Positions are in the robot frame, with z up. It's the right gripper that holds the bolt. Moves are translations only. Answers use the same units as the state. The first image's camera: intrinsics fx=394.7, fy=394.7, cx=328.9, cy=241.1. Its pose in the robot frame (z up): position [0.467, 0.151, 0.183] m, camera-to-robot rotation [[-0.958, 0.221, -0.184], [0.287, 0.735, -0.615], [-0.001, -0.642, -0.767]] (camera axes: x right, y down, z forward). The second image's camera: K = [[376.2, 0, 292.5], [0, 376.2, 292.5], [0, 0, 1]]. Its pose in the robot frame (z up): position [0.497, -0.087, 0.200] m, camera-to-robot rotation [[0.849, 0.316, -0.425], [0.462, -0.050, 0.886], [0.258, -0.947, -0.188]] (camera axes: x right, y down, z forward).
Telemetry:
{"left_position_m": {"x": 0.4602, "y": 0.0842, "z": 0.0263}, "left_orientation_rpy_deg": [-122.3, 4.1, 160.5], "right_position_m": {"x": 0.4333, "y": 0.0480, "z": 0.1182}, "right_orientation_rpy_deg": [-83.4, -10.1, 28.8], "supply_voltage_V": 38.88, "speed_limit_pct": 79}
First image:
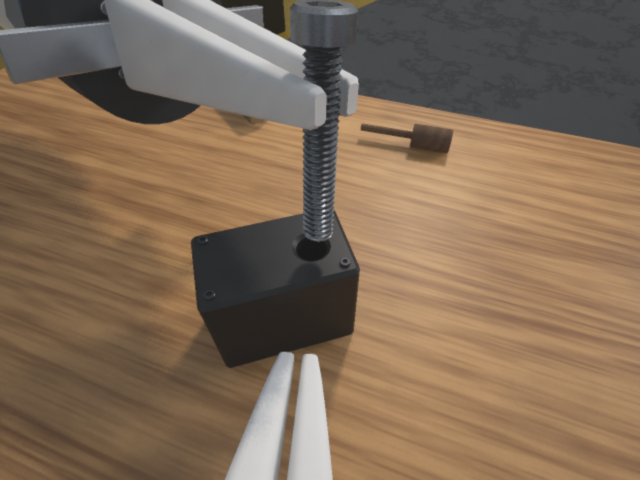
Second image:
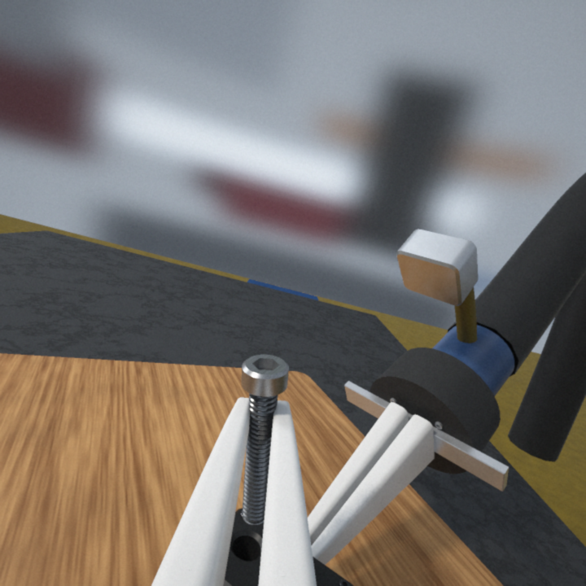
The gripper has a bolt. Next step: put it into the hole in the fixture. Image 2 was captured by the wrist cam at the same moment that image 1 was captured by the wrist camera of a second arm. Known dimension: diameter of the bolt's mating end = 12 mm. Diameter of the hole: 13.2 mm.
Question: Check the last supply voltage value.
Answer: 38.88 V
